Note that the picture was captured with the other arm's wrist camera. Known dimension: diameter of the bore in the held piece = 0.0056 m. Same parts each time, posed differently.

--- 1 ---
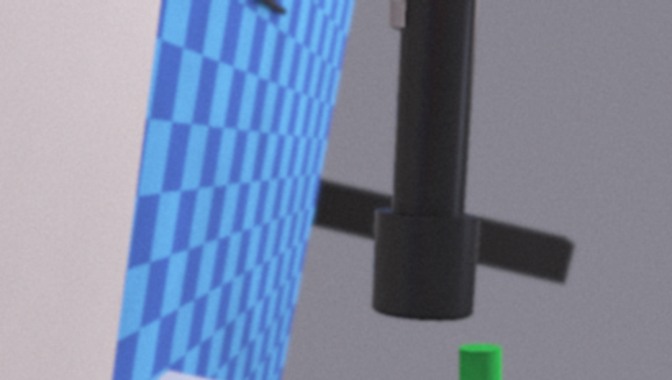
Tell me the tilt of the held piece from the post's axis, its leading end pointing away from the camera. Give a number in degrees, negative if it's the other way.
+1

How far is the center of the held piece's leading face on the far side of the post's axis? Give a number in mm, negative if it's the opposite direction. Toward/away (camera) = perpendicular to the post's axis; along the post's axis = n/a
-2

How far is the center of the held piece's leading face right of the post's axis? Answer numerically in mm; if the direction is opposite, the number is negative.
-7

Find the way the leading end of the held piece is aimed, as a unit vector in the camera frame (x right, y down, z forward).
[-0.07, 0.97, 0.25]

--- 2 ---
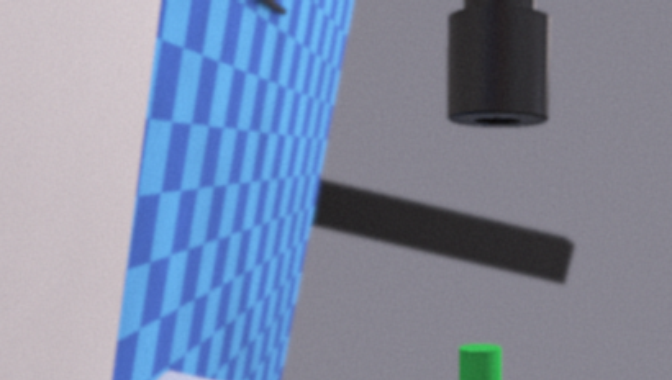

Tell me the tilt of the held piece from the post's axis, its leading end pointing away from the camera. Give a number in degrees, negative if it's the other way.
-6

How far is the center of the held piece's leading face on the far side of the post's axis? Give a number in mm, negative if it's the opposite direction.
+2

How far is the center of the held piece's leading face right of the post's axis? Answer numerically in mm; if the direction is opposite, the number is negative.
+2

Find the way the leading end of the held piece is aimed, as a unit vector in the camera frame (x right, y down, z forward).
[-0.01, 0.99, 0.13]

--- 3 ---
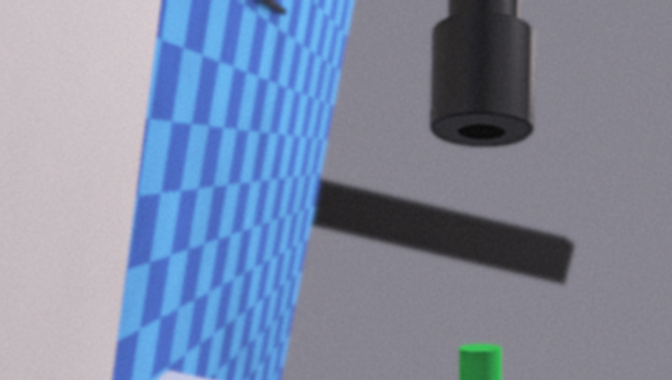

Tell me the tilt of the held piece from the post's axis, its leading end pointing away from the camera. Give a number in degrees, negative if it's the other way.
-17

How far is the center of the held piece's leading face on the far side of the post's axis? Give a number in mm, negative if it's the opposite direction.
0

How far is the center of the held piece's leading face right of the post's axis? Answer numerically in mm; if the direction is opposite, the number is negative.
0

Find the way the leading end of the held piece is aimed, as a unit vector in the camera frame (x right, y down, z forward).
[-0.02, 1.00, -0.06]

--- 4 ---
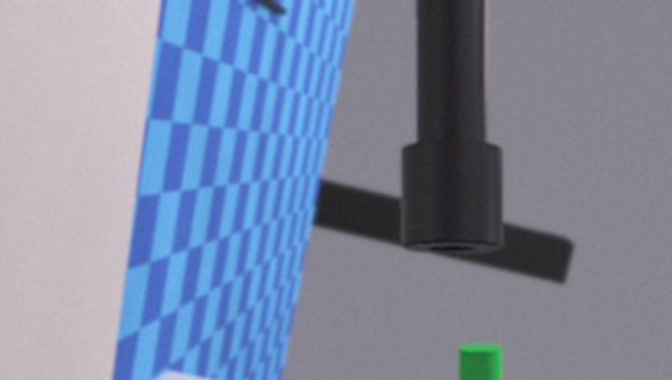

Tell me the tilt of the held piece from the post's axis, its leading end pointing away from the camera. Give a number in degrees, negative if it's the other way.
-11

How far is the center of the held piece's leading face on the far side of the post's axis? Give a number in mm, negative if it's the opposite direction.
0

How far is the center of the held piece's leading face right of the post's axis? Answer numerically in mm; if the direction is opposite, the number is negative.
-3

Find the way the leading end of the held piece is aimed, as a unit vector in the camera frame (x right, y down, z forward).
[0.00, 1.00, 0.04]

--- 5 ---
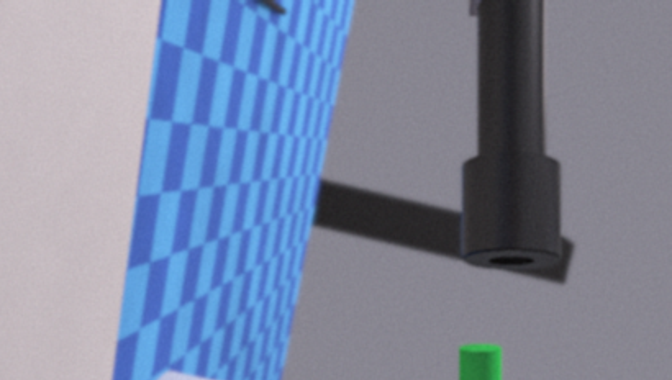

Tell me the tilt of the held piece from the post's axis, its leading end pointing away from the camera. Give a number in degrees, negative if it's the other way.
-17

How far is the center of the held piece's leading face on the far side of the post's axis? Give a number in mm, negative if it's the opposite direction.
+1

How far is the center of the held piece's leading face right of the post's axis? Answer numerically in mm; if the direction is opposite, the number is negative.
+4

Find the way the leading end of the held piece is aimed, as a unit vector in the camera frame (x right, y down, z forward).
[0.00, 1.00, -0.07]

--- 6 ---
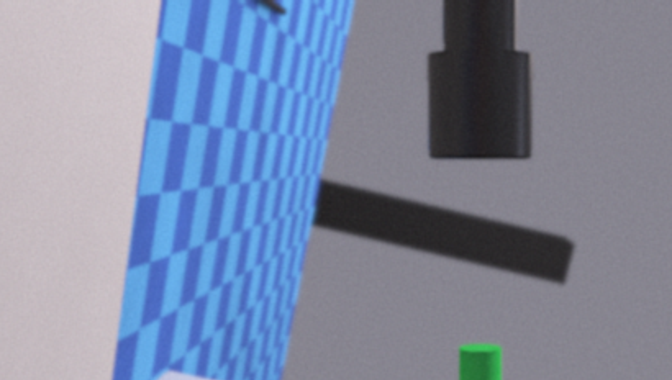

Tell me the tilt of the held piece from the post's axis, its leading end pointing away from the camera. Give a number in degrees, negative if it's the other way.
0

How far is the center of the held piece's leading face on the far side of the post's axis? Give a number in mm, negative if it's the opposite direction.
0

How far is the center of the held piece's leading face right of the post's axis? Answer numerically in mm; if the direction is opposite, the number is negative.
0

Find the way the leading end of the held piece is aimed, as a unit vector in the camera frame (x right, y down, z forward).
[0.00, 0.97, 0.23]

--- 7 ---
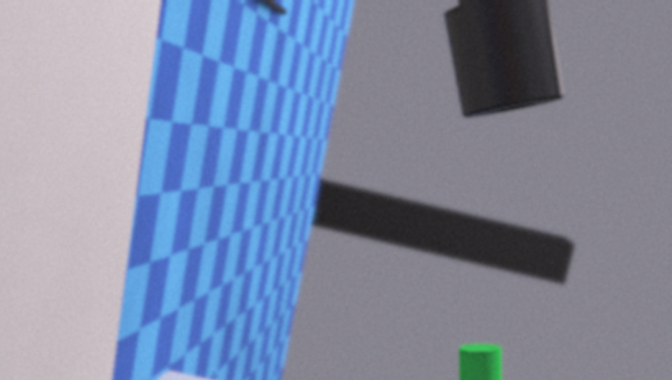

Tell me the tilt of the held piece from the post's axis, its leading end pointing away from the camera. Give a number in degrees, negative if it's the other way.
0

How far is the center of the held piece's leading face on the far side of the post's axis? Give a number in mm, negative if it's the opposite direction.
+1

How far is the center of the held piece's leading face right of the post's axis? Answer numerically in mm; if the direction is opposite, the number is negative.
+4

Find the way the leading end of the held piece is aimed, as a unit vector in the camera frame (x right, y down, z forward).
[0.18, 0.96, 0.22]

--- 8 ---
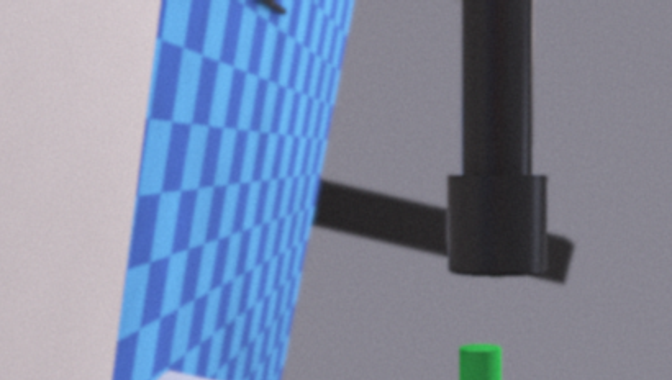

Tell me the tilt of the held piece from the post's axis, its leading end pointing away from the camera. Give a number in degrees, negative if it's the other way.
0

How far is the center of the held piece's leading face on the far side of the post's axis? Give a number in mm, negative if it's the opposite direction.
+2

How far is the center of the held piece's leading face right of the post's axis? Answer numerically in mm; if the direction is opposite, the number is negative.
+2

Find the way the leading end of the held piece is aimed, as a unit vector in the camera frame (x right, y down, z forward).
[0.00, 0.97, 0.23]
